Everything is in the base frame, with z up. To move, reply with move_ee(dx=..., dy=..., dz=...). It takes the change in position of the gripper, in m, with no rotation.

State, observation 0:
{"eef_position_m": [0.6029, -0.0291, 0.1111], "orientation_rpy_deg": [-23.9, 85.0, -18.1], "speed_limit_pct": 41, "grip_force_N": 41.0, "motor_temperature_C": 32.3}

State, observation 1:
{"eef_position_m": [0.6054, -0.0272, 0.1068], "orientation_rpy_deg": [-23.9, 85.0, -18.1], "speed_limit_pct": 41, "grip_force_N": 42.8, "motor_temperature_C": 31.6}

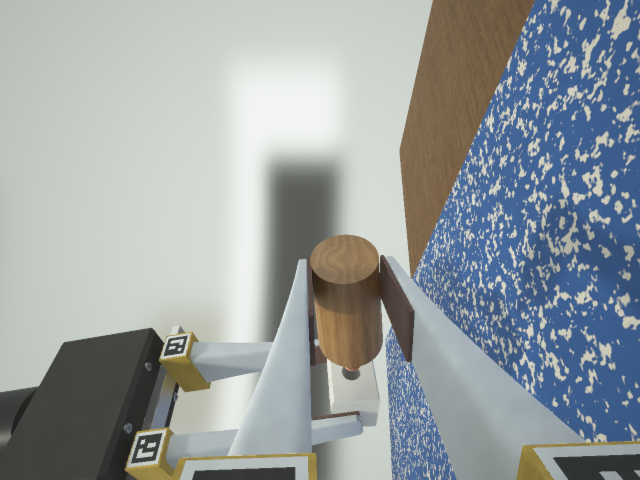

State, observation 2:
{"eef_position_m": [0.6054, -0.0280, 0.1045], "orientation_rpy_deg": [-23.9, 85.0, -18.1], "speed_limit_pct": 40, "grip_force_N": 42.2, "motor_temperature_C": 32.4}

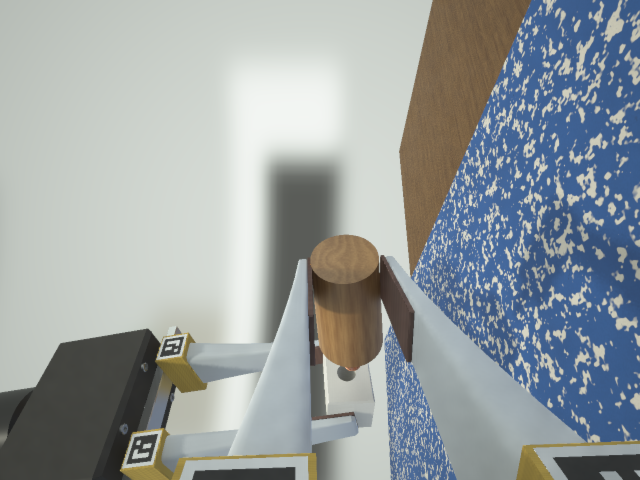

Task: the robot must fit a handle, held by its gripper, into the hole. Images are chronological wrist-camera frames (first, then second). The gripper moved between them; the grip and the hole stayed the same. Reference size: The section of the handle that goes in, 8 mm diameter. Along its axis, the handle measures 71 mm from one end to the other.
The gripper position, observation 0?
[0.6029, -0.0291, 0.1111]

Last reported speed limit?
40%

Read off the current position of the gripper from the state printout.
[0.6054, -0.0280, 0.1045]
